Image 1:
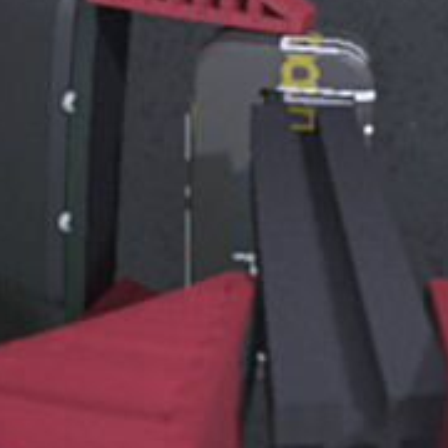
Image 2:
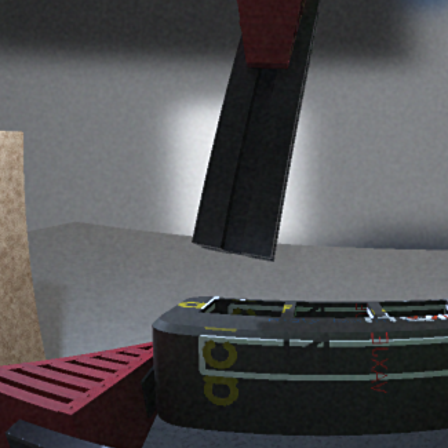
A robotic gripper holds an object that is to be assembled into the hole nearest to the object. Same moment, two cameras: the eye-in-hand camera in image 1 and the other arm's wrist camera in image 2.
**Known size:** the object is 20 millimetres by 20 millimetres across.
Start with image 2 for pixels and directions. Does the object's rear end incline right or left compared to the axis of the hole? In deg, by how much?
right, 9°
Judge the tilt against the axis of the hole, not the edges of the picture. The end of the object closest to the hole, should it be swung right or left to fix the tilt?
It should be swung right.
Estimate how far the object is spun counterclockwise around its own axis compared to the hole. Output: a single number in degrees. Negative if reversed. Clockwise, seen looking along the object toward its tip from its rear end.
2
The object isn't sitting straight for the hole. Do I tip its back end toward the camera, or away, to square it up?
Toward
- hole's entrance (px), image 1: (304, 136)
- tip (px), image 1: (300, 148)
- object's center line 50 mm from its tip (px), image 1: (330, 305)
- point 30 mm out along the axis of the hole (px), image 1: (294, 190)
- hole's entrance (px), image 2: (244, 307)
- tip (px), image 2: (235, 253)
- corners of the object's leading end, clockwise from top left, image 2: (191, 242), (270, 257), (274, 262), (206, 249)
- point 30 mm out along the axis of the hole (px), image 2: (246, 195)
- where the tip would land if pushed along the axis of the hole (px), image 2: (235, 306)
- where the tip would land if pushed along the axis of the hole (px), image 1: (304, 125)
